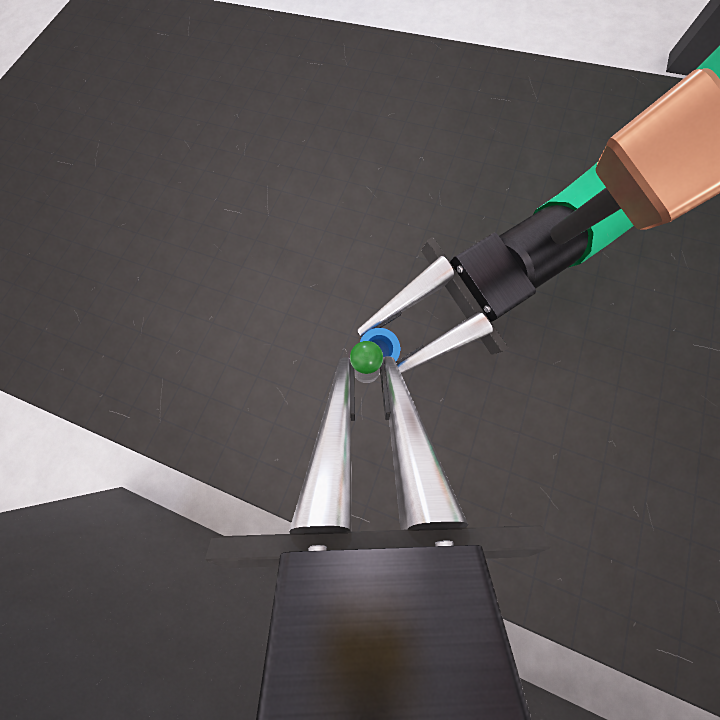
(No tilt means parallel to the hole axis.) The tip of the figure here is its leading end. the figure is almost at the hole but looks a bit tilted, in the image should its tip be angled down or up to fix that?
its tip should be angled up.
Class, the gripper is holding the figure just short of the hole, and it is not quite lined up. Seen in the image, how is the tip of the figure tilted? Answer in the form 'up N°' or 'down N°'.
down 2°
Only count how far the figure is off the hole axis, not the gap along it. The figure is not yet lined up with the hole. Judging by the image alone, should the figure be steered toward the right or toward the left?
Toward the right
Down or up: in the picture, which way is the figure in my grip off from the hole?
down
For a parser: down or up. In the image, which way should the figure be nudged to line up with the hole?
up
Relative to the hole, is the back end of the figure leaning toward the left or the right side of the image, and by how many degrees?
Toward the left side, 4 degrees
